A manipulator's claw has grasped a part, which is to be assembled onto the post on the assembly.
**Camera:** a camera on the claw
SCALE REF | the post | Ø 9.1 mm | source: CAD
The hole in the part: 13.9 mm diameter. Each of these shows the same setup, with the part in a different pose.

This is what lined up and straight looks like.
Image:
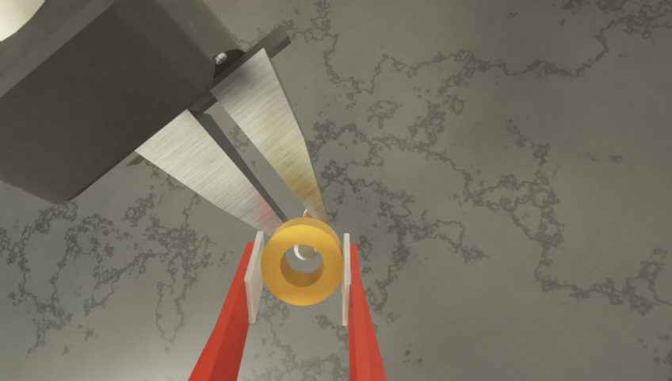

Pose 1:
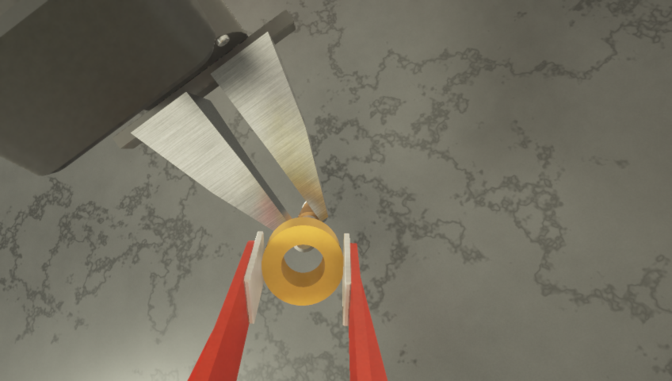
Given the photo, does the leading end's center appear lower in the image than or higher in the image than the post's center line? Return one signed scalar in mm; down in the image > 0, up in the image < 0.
4.2

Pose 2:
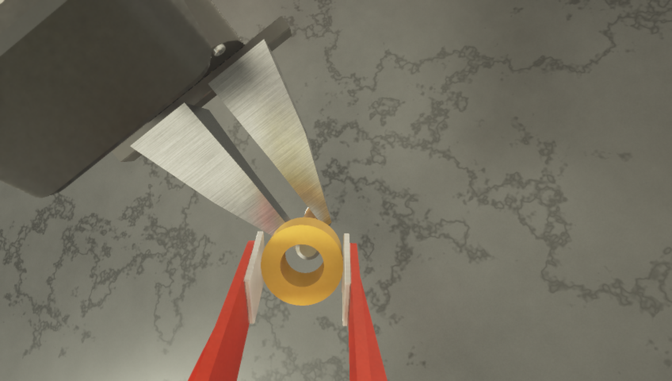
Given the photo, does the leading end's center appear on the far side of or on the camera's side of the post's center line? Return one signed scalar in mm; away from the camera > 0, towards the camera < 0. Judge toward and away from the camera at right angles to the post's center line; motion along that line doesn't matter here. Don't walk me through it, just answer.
2.0

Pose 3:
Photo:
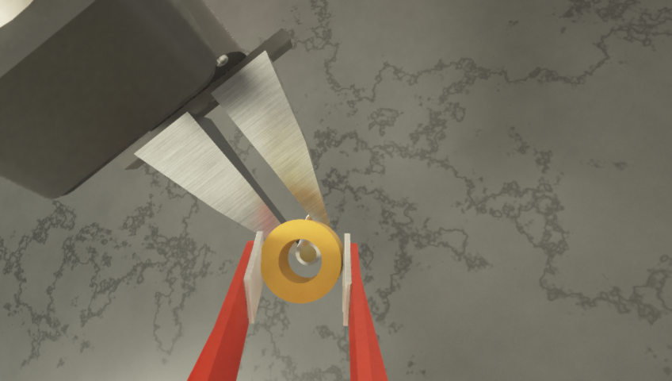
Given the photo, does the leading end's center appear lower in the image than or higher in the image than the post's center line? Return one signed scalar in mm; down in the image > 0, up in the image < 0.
0.6

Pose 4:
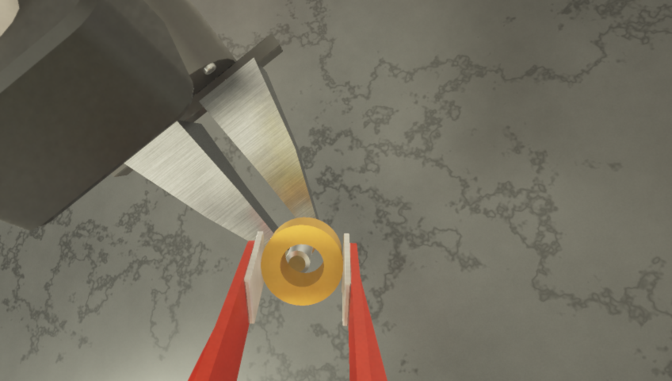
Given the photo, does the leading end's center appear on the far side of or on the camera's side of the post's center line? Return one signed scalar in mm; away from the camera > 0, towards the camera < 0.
-5.1
